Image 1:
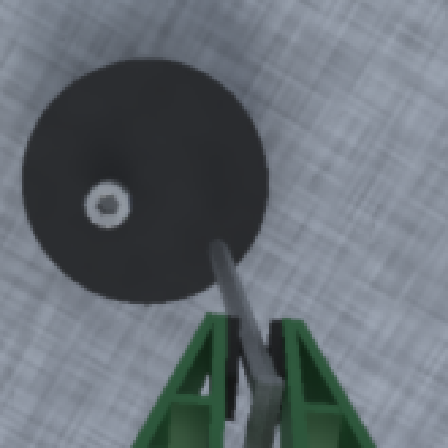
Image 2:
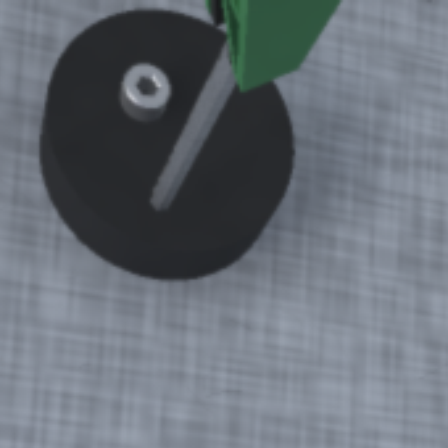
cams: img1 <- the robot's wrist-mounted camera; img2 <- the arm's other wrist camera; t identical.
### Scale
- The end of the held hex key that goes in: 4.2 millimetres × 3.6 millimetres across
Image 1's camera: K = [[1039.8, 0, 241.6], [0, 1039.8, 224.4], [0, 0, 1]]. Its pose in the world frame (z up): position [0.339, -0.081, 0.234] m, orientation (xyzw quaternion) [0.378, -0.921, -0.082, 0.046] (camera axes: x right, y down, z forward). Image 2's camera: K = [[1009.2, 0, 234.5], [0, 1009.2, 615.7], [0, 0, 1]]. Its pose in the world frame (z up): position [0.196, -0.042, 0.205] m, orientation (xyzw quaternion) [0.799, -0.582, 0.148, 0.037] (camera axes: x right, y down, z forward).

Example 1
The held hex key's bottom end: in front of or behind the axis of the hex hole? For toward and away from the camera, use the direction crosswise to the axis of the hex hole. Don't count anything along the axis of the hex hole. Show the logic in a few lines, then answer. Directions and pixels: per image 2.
Tip at (159, 201), hex hole at (147, 84)
Gap along the axis ≈ 0.3 mm
Pushed straight in, it lands at (159, 201)
Its miss has a component of 101.3 px toward the viewer
Scale that way ≈ 4.5 px/mm
Offset = 101.3 / 4.5 = 22.5 mm
=> in front
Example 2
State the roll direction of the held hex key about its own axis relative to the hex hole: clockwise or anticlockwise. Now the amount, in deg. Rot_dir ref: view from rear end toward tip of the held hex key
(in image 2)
Hard to tell from this view: probably between 3° anticlockwise and 35° anticlockwise. I'd look again from closer, or from another side.
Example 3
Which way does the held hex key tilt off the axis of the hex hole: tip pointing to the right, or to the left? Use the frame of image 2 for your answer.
left
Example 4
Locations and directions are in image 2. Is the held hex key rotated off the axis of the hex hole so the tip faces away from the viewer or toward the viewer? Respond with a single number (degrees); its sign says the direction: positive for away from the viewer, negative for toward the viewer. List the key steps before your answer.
Tip at (159, 201)
30 mm back along its center line: (198, 127)
If it were straight, that would be at (196, 111)
The difference has a component of 12.8 px toward the viewer
At about 5.25 px/mm, that's 12.8 / 5.25 = 2.4 mm
Its rear end leans asin(2.4 / 30) = 5° that way, so its tip points away from the viewer
=> 5
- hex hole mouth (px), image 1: (107, 205)
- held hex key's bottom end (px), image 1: (217, 248)
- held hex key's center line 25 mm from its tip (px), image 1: (228, 280)
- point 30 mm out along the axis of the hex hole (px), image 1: (89, 233)
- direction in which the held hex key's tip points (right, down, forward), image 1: [-0.11, -0.22, 0.97]
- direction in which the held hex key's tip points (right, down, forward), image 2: [-0.29, 0.03, 0.96]
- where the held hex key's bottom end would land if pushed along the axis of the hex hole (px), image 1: (217, 247)
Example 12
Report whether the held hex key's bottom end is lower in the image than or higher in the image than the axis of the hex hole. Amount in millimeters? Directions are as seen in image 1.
lower, 9.1 mm
